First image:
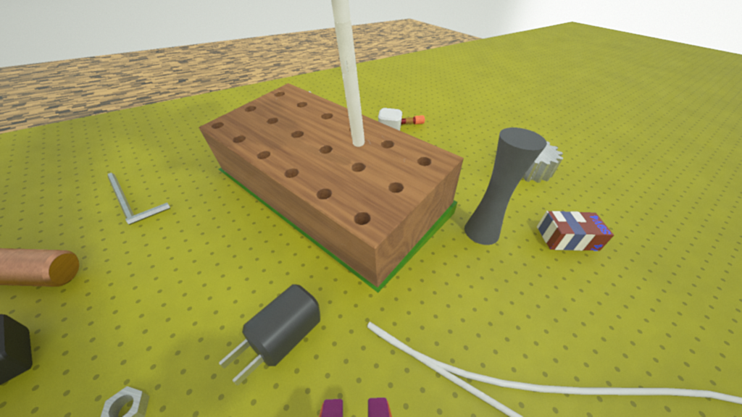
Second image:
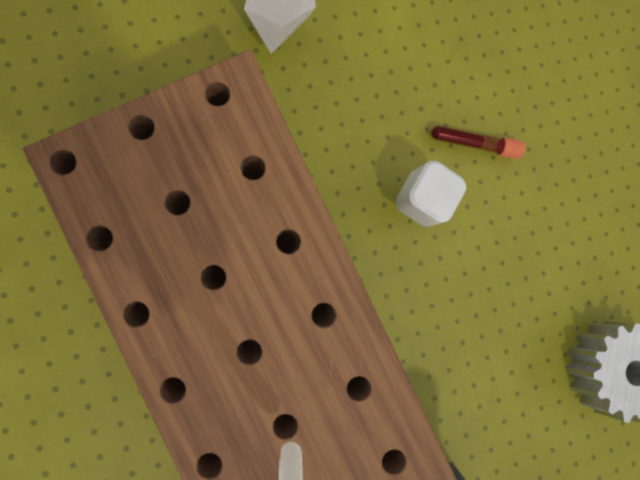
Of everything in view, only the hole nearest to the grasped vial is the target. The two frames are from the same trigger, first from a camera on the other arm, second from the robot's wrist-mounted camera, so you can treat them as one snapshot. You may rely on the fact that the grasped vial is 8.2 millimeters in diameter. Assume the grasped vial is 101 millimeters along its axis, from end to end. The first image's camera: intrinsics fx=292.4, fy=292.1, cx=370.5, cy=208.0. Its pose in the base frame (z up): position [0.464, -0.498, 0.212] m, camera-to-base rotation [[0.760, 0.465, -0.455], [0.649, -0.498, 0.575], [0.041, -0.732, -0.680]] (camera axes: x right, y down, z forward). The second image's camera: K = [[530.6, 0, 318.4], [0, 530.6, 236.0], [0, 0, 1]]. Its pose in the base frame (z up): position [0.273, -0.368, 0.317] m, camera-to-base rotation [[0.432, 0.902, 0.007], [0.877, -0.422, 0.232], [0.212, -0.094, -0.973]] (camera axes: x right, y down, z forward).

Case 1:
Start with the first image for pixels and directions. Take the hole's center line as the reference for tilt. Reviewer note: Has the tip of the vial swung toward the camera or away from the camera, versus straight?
The tip has swung 2° away from the camera.

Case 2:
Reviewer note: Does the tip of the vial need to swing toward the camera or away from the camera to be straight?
The tip needs to swing 2° toward the camera.

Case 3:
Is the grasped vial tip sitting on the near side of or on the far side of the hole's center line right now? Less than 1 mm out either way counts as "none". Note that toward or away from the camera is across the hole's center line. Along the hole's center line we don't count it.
near side

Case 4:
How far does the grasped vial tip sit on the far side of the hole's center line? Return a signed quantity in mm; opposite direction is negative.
-1.8
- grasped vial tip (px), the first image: [358, 143]
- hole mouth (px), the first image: [358, 166]
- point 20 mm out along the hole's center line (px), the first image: [355, 145]
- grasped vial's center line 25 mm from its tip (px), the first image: [354, 111]
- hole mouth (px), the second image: [285, 426]
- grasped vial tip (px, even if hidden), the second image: [290, 451]
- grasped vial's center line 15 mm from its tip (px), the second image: [290, 468]
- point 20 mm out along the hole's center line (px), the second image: [286, 443]
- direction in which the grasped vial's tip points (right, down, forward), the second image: [-0.05, 0.01, 1.00]
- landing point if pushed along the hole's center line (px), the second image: [288, 432]
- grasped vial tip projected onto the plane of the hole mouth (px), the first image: [361, 168]

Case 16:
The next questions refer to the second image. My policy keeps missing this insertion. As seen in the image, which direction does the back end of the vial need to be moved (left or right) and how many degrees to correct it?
Right, 2 degrees

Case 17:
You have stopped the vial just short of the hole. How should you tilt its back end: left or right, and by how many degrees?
Right, 2°
